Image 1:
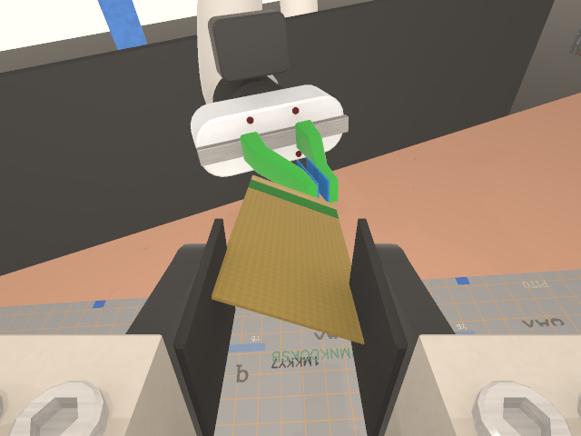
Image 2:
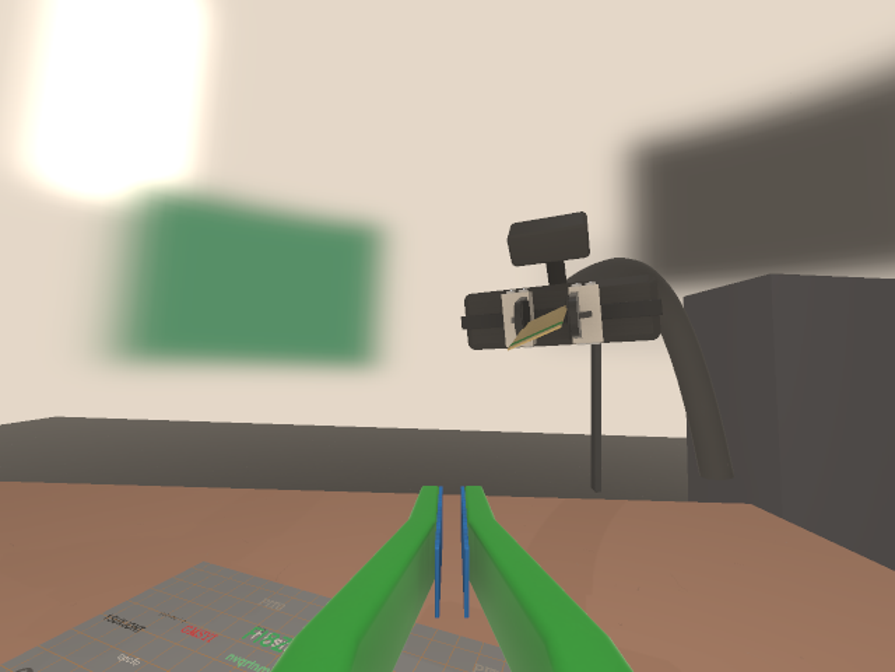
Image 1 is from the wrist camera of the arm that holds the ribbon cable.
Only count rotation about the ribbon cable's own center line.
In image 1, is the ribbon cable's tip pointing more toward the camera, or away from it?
away
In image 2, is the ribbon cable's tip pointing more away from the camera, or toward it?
toward
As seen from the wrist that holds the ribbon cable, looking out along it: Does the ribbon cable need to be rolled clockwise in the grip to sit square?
no
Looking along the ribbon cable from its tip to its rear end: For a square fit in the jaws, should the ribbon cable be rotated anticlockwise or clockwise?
clockwise
